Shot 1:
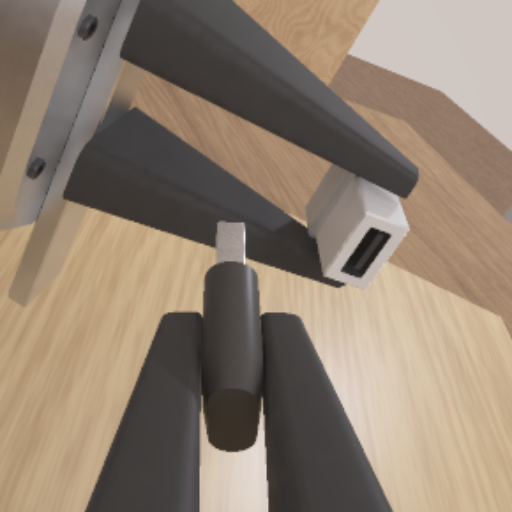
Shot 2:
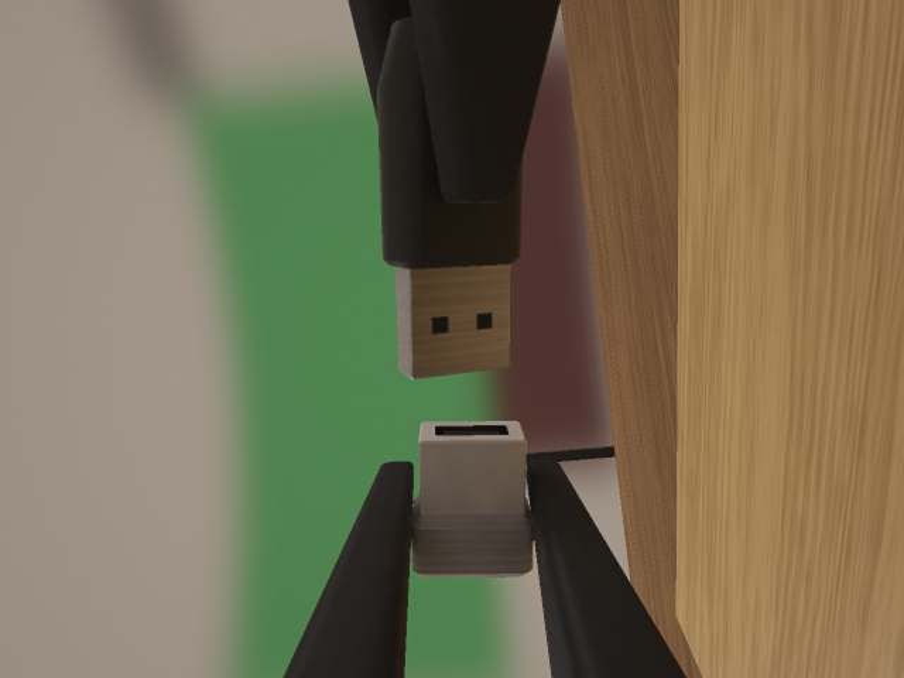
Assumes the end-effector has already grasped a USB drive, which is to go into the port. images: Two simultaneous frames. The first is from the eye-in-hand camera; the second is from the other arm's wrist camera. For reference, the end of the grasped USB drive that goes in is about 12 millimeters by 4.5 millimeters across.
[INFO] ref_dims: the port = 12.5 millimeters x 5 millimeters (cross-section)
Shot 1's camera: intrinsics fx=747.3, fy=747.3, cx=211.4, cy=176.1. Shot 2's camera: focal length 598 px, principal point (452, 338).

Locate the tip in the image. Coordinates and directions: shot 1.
(230, 250)

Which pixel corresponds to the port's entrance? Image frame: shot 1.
(365, 253)

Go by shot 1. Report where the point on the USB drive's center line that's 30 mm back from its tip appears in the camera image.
(232, 388)

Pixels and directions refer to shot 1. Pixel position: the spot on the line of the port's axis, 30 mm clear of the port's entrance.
(396, 366)

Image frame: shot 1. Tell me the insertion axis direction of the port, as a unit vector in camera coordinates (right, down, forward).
[0.00, -0.55, 0.84]

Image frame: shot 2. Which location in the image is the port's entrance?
(471, 430)

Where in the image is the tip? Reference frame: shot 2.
(454, 369)

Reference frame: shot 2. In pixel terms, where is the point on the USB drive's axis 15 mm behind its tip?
(453, 235)

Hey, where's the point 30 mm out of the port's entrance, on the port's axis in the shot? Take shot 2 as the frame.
(472, 253)

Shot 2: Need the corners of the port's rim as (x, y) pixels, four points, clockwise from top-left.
(435, 425), (506, 425), (509, 435), (434, 435)

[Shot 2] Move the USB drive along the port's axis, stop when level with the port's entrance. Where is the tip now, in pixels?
(454, 520)

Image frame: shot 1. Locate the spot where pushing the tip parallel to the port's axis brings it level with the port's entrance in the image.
(228, 188)

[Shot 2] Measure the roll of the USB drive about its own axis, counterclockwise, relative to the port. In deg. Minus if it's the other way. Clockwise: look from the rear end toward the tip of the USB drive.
+24

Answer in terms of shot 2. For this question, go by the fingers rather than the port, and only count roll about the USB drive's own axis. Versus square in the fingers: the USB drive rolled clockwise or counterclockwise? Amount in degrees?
Counterclockwise, 1°

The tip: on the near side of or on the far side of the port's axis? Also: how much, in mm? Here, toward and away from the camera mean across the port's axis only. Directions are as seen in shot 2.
Near side, 32 mm

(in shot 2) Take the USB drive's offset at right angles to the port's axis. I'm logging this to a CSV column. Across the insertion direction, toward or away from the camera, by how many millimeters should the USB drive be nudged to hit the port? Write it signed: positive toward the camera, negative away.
-32

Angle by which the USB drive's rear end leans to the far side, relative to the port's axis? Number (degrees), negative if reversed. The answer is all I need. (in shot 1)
-1
